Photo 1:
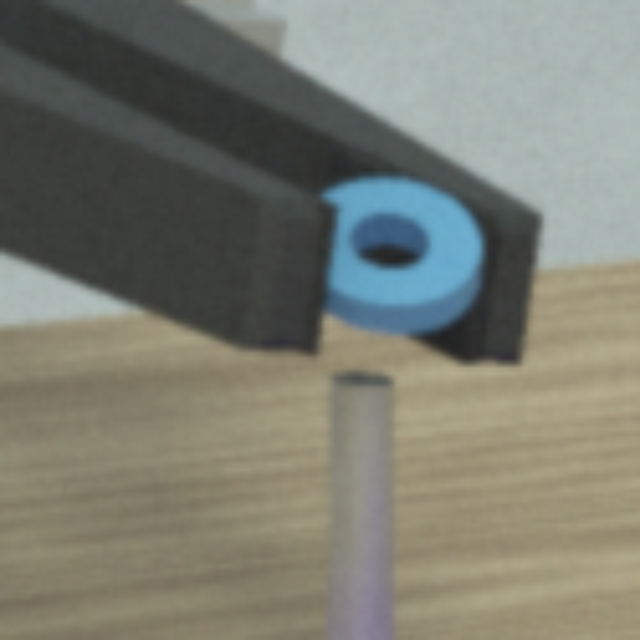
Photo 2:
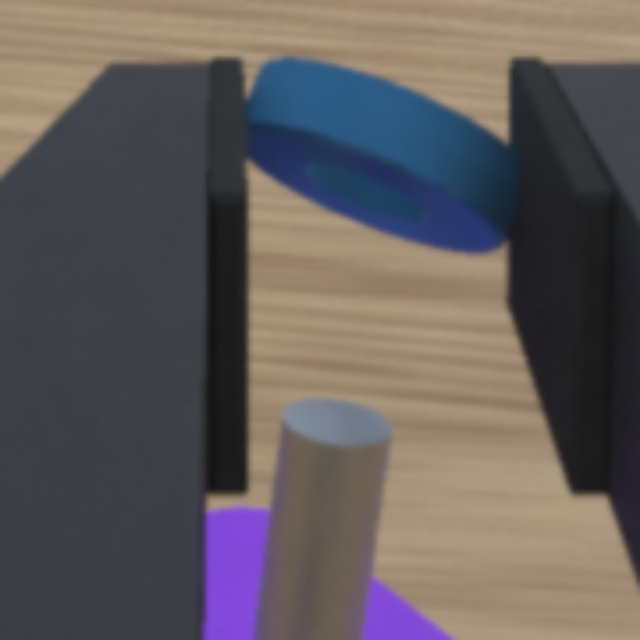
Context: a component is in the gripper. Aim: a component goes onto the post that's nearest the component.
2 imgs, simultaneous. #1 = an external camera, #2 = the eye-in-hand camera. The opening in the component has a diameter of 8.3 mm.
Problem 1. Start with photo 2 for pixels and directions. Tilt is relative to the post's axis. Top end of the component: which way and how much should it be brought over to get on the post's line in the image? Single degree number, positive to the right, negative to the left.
-14°

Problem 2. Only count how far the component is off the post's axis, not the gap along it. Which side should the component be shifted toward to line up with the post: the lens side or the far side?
the lens side

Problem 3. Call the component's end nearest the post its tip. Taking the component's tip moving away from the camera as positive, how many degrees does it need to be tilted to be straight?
32°
